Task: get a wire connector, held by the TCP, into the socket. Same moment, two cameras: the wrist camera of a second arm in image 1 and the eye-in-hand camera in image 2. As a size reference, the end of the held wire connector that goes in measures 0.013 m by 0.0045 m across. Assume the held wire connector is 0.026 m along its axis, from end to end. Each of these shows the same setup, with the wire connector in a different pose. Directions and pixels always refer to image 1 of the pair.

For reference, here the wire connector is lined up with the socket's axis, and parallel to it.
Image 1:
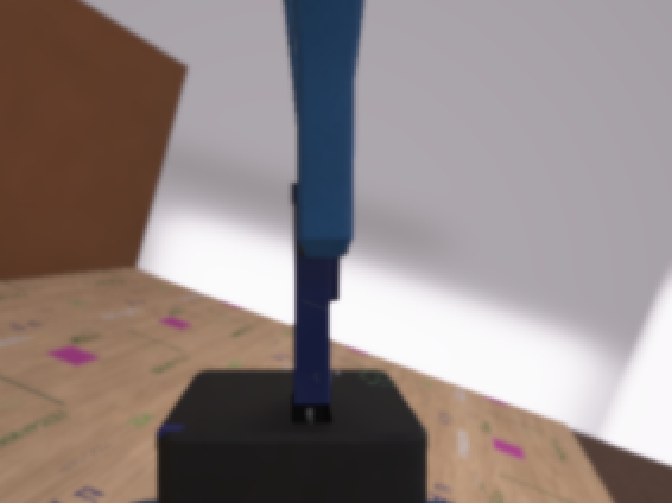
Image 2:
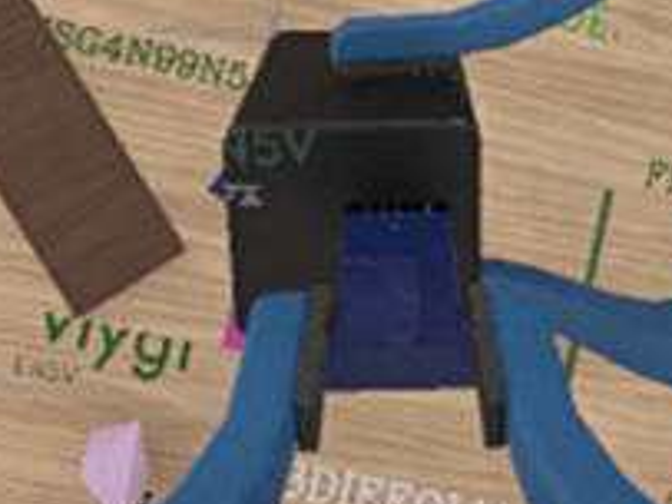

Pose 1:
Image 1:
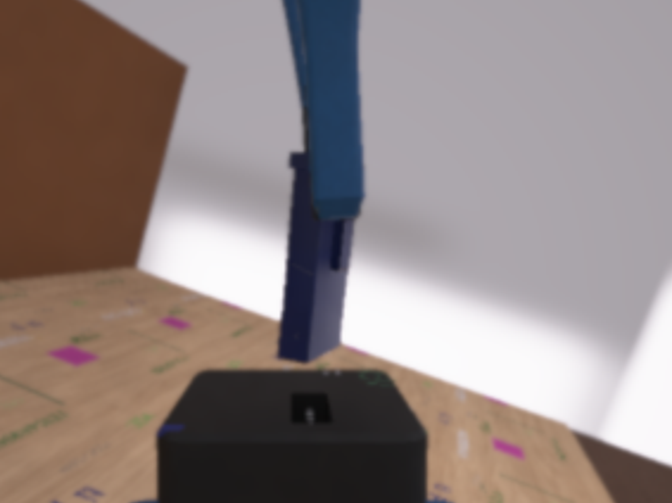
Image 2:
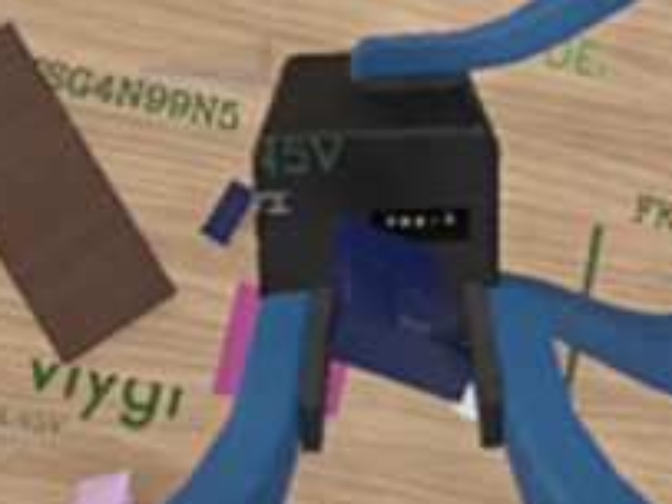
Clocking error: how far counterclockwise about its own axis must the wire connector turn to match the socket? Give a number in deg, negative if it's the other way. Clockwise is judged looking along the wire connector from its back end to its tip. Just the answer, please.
24.3

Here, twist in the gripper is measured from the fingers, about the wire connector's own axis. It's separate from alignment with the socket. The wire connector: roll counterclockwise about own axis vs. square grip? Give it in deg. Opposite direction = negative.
-24.0
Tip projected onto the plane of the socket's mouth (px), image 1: (310, 396)
